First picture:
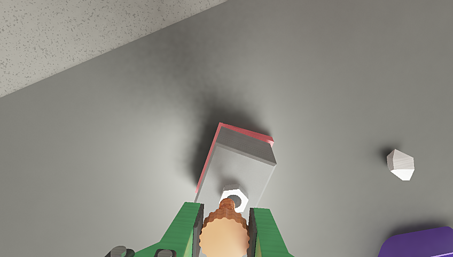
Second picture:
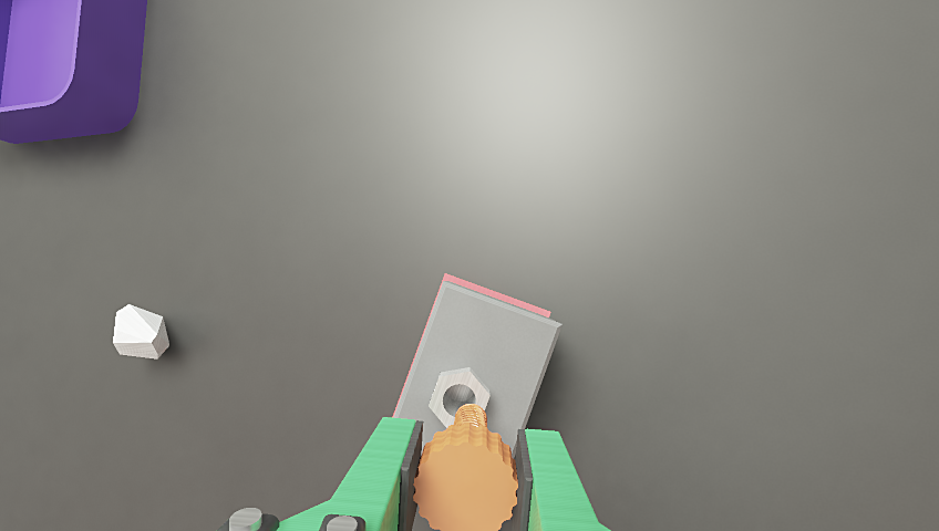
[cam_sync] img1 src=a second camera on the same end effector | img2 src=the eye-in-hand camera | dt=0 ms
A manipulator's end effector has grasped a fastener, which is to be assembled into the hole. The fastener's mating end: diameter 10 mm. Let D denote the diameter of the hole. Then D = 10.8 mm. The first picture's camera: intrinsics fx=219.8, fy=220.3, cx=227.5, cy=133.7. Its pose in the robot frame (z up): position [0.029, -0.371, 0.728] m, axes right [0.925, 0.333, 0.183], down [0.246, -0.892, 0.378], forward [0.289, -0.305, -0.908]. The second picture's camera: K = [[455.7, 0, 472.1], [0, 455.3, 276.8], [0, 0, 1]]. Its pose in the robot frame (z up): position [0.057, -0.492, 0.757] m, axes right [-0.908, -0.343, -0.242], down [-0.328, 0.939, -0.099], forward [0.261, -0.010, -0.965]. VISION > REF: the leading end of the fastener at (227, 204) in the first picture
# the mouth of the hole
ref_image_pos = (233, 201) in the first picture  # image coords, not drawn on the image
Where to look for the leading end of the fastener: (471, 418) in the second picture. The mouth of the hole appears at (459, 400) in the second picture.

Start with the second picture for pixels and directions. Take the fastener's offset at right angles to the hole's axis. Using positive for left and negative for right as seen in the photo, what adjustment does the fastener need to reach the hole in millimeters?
+4 mm

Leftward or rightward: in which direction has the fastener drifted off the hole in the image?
Rightward

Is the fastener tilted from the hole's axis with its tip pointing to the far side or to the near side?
near side

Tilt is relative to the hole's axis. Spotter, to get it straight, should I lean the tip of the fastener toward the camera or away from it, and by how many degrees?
Away from the camera, 9°

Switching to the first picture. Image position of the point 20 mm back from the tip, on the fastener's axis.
(225, 222)

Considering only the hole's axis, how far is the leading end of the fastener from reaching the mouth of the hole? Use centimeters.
0.8 cm

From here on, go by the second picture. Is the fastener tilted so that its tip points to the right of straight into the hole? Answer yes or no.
yes

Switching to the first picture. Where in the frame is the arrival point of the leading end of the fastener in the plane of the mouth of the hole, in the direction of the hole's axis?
(228, 197)

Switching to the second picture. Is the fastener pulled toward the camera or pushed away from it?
pushed

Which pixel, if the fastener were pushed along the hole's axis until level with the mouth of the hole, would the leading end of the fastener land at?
(470, 410)

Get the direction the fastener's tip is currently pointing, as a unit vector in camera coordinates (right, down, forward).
[0.03, -0.15, 0.99]

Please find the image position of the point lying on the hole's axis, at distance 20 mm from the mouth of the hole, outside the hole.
(457, 419)

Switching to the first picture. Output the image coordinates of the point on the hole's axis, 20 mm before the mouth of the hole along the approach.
(232, 221)

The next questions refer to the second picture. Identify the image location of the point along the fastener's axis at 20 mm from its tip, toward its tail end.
(468, 452)

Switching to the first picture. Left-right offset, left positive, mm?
4 mm

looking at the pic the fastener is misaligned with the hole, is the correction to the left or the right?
to the right

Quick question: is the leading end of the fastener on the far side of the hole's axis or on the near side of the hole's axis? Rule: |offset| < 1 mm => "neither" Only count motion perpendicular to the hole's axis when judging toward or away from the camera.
near side

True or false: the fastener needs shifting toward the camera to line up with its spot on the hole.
False
